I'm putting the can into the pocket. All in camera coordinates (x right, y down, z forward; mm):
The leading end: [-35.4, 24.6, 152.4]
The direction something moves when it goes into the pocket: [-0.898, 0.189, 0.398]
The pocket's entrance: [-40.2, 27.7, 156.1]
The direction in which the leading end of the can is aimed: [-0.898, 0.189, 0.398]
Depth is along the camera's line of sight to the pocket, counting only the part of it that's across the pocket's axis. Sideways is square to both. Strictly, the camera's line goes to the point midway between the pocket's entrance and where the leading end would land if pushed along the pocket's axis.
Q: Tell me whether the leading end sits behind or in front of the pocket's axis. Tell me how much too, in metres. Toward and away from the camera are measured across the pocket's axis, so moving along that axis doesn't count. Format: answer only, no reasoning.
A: 0.0016 m in front

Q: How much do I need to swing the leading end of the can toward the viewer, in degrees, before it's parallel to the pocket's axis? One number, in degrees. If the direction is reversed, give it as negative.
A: 0

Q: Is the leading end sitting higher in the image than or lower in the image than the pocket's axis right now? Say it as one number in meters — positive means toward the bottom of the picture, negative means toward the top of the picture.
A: -0.0018
